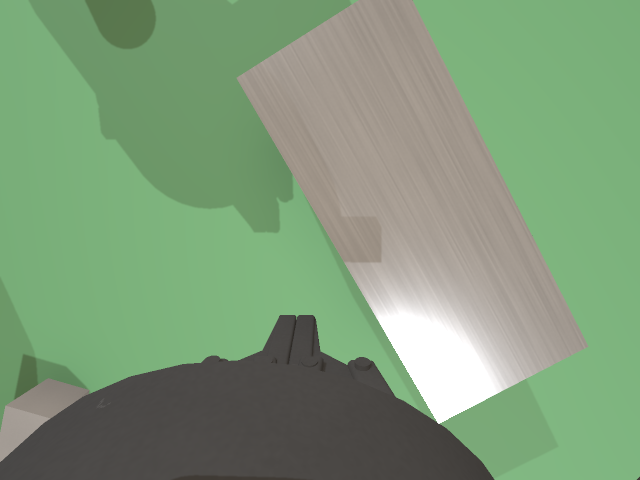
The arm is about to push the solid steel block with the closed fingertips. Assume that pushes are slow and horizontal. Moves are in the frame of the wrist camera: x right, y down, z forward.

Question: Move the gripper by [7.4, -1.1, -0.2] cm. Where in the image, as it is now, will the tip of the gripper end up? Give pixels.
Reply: [487, 307]

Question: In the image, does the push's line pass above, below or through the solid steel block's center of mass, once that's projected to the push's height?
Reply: Below it

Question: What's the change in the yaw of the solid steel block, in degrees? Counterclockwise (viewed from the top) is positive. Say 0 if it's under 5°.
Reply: 36

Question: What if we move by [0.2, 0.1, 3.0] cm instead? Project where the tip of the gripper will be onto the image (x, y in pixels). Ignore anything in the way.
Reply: [306, 317]

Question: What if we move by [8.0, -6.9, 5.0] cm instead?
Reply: [447, 182]

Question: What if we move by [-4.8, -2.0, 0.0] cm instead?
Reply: [174, 282]
